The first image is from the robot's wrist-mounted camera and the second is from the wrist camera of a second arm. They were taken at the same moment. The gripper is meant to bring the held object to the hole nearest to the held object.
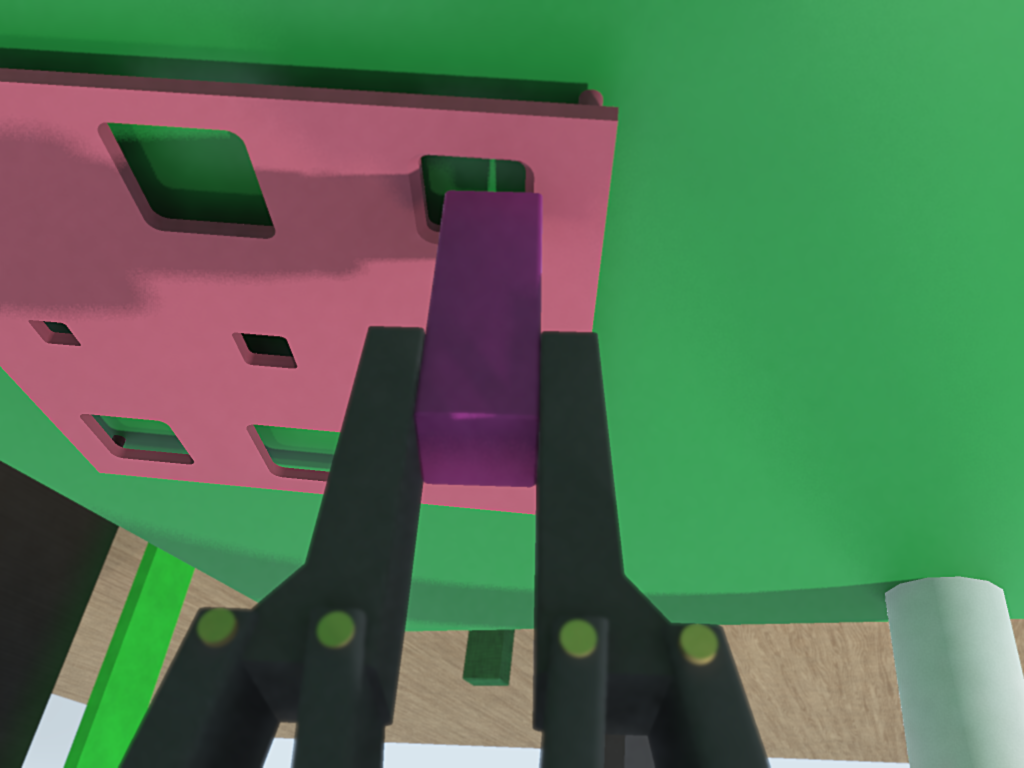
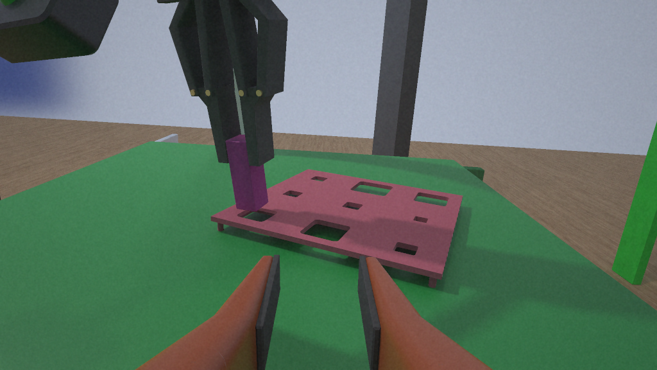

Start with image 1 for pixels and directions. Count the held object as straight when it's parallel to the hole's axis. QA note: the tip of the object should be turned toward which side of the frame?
Right
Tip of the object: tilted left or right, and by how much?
Left by 3°
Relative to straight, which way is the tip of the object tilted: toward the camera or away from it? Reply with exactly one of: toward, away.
away
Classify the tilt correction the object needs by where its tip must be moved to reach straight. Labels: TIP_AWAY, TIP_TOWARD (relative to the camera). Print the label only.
TIP_TOWARD
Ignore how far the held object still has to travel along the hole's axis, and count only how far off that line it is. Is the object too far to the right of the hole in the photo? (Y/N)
Y
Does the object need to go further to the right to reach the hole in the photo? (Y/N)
N
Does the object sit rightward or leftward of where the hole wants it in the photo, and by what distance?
Rightward, 5.6 mm
